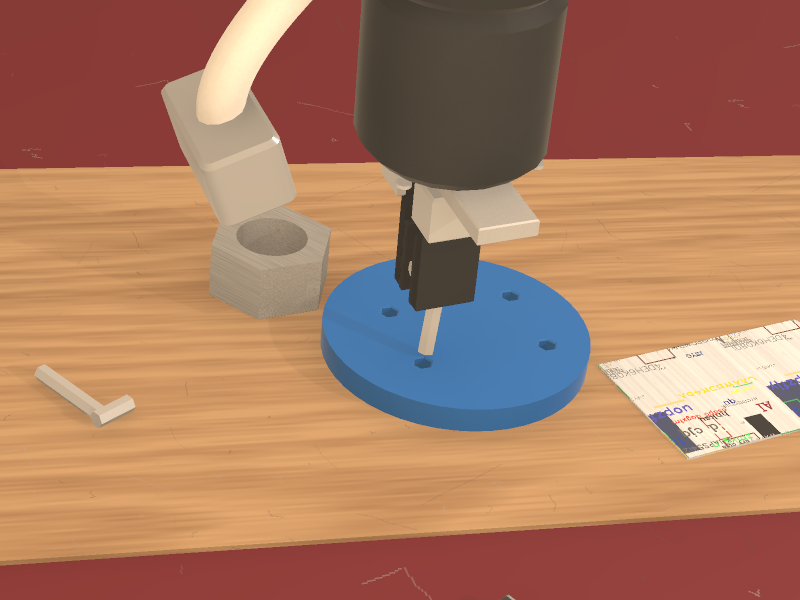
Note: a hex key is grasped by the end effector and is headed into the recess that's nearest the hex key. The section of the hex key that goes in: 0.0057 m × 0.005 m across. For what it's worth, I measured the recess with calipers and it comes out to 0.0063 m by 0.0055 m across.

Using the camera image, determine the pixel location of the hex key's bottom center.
(425, 352)
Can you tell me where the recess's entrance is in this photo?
(422, 362)
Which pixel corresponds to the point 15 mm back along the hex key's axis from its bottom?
(433, 311)
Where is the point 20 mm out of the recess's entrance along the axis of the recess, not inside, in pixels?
(429, 311)
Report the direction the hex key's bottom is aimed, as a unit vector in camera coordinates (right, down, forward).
[-0.17, 0.89, 0.42]
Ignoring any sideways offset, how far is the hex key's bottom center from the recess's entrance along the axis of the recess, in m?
0.002 m
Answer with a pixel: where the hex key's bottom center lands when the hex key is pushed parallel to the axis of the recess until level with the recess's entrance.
(424, 357)
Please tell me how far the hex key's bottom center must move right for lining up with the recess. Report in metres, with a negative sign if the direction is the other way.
0.000
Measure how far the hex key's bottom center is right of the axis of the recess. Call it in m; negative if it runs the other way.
0.000
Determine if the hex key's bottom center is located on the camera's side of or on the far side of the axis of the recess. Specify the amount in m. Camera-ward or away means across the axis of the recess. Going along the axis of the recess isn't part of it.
Far side, 0.003 m
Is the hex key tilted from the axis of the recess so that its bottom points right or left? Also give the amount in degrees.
Left, 3°
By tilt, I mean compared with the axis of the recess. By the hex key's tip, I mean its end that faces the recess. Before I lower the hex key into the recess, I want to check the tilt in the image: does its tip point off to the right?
No
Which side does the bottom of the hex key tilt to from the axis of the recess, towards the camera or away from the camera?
Towards
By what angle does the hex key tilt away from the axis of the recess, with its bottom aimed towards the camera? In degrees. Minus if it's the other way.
9
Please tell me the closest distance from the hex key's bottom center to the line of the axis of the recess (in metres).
0.003 m
